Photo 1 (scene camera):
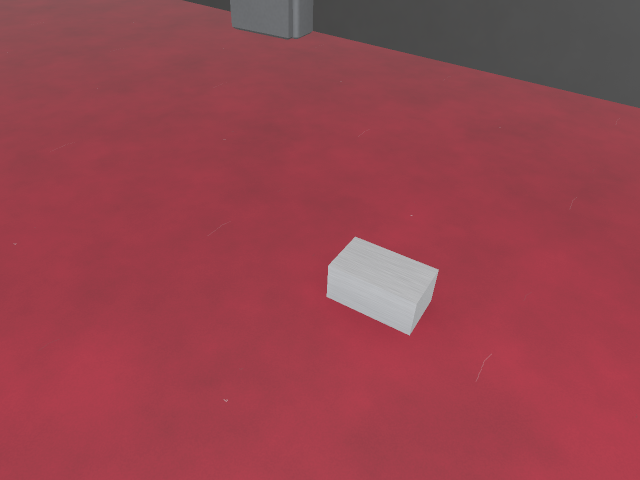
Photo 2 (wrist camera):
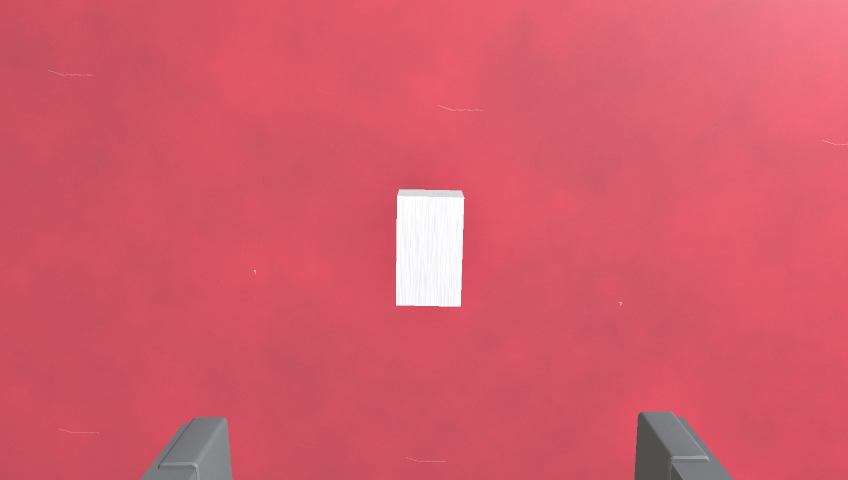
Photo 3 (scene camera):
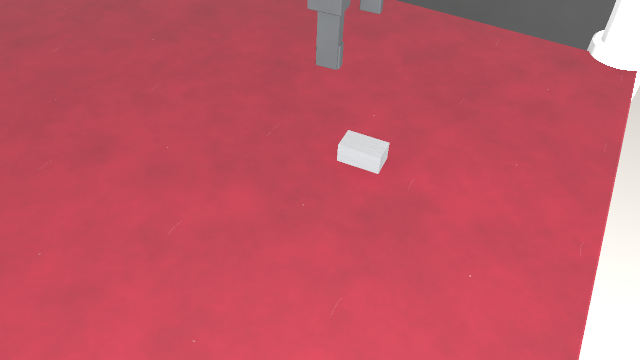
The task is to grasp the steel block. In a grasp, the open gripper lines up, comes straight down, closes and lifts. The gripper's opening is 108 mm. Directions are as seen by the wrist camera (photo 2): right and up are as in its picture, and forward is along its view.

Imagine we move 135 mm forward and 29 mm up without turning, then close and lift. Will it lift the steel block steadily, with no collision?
Yes.
